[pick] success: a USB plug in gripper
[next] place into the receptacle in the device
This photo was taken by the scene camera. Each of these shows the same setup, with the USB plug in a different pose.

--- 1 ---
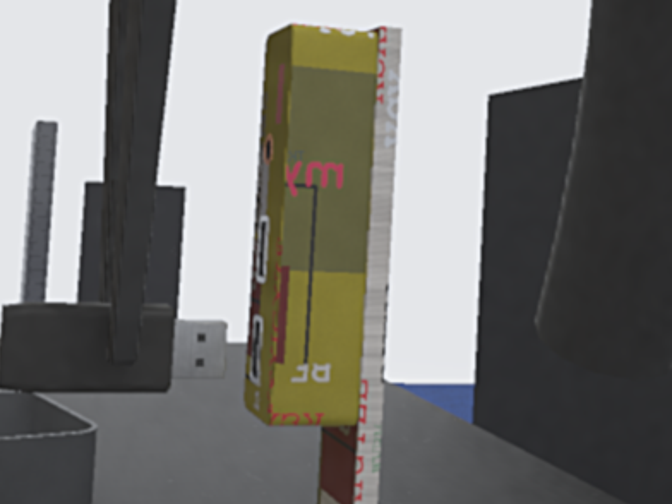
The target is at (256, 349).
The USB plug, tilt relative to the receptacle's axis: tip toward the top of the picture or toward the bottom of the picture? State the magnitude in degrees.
0°
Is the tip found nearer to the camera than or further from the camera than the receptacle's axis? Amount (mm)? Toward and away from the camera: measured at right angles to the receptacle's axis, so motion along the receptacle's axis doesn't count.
0 mm
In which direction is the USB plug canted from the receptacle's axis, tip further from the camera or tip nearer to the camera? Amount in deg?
0°
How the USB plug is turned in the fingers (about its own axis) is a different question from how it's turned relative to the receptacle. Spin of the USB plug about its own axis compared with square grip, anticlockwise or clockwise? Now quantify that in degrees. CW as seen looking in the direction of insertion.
0°
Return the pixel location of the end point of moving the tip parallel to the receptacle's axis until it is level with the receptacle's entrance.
(256, 349)
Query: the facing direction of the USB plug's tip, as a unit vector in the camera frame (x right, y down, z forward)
[0.95, 0.07, 0.31]

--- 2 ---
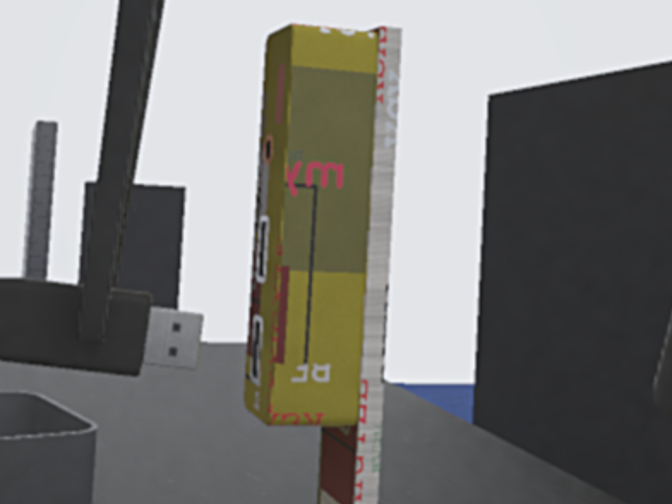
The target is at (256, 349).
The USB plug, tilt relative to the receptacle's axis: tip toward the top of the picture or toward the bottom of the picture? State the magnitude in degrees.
Down, 6°
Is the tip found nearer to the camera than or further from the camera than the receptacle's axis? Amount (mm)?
Further, 5 mm
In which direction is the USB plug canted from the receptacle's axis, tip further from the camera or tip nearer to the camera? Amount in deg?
Nearer, 11°
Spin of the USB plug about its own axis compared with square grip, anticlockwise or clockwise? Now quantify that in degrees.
0°
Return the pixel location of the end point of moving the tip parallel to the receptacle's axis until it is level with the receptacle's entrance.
(250, 342)
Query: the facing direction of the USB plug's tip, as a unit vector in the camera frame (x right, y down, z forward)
[0.98, 0.14, 0.11]

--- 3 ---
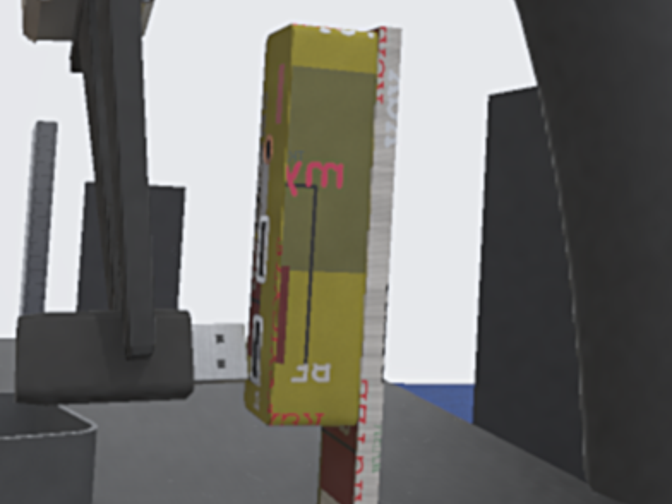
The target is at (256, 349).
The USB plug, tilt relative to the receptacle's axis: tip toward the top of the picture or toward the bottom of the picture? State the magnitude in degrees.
Up, 2°
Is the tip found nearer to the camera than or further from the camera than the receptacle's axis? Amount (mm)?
Nearer, 5 mm
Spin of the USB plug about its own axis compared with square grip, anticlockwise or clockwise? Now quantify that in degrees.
0°
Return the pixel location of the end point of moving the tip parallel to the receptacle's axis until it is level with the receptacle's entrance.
(262, 353)
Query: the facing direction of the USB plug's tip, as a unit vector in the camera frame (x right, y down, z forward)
[0.95, 0.03, 0.31]

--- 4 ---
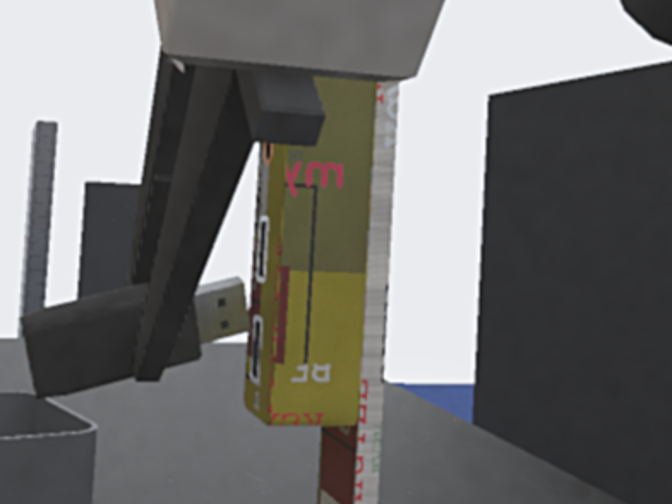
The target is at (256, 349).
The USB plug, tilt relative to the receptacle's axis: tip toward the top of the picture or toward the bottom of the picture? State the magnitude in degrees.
Up, 15°
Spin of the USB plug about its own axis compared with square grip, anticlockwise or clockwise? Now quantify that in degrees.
Anticlockwise, 24°
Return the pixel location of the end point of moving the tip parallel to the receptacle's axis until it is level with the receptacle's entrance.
(258, 303)
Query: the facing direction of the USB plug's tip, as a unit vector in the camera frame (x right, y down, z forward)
[0.93, -0.19, 0.32]

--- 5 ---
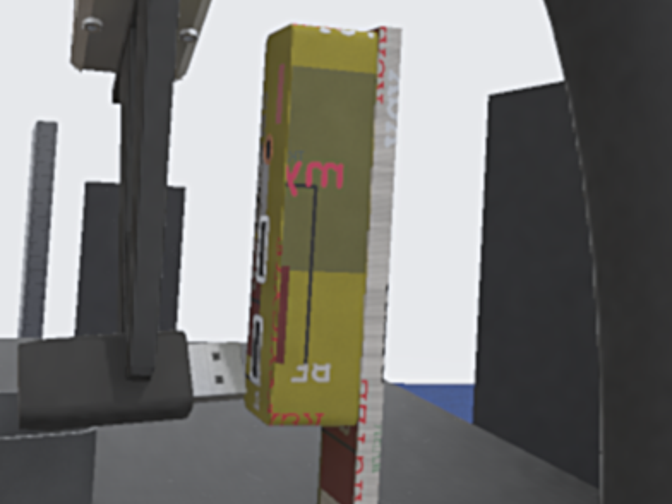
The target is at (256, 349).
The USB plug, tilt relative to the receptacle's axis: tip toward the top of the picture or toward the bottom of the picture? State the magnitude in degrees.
Up, 4°
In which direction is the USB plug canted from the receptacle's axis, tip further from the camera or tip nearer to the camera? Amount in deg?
Nearer, 1°
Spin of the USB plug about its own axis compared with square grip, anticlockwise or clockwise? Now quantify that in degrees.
Anticlockwise, 8°
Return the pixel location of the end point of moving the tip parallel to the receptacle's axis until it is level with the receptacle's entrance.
(255, 370)
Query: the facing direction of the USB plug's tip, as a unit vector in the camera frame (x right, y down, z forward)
[0.95, 0.00, 0.30]

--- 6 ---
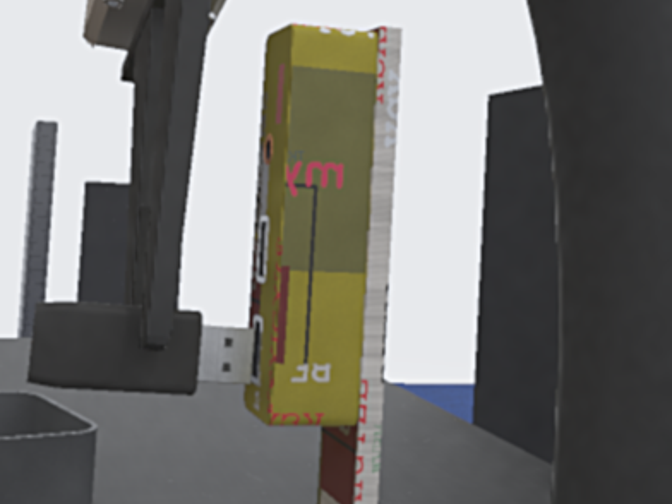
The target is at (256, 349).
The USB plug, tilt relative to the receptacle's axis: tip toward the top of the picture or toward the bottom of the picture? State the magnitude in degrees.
Down, 3°
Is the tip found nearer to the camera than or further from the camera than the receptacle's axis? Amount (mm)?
Further, 1 mm
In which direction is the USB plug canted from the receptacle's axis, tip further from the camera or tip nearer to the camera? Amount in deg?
Nearer, 4°
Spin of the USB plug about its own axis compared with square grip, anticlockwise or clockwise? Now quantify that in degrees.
Clockwise, 17°
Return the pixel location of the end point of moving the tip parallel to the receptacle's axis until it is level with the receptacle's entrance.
(255, 356)
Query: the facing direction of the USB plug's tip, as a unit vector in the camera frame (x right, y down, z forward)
[0.96, 0.11, 0.24]

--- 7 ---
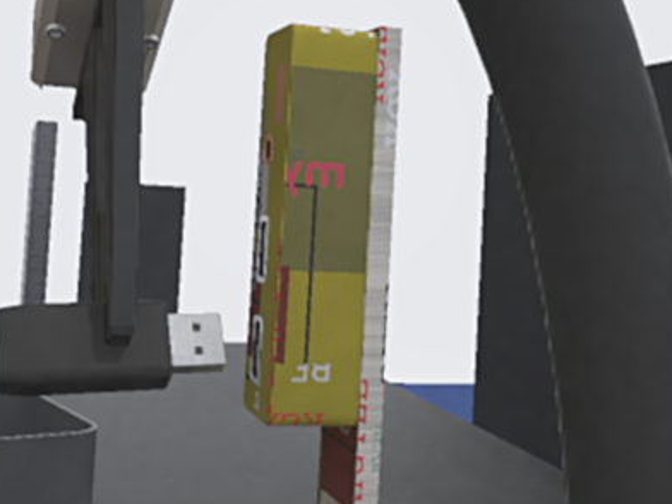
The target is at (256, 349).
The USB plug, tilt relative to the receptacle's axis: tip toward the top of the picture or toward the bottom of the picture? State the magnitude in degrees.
Up, 3°
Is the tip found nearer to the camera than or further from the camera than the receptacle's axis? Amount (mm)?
Nearer, 1 mm
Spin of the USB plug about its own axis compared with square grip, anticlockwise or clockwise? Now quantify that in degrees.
Anticlockwise, 1°
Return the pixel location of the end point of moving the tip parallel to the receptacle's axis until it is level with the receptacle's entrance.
(258, 342)
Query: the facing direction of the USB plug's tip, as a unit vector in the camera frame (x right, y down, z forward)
[0.95, 0.02, 0.31]

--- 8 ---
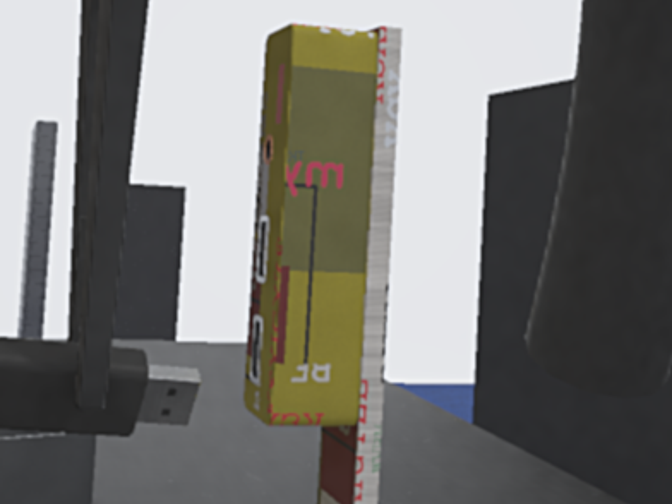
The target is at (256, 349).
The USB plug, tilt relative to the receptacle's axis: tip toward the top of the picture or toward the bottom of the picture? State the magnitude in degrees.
Down, 4°
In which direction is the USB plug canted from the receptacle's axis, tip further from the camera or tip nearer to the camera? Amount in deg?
Further, 4°
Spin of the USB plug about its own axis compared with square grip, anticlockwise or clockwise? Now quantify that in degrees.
Clockwise, 27°
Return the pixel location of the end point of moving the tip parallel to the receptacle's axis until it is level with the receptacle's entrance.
(253, 397)
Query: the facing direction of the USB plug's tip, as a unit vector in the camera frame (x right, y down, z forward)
[0.92, 0.16, 0.35]
